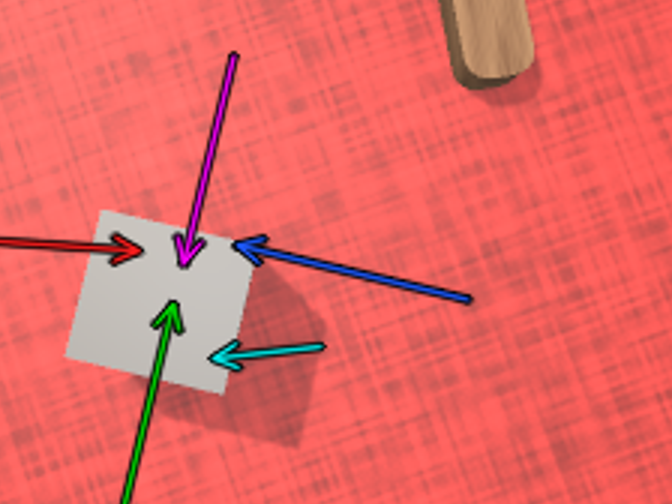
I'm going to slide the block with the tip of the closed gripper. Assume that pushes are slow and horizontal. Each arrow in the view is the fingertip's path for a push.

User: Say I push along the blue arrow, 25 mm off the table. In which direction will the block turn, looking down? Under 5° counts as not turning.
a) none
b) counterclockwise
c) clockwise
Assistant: b
